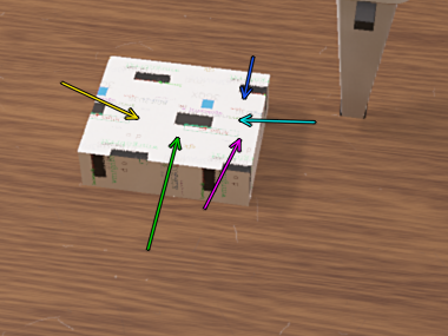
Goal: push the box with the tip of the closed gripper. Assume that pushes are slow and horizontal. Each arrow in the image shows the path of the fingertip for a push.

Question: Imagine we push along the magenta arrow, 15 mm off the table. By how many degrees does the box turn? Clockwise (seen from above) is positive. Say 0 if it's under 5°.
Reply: -32
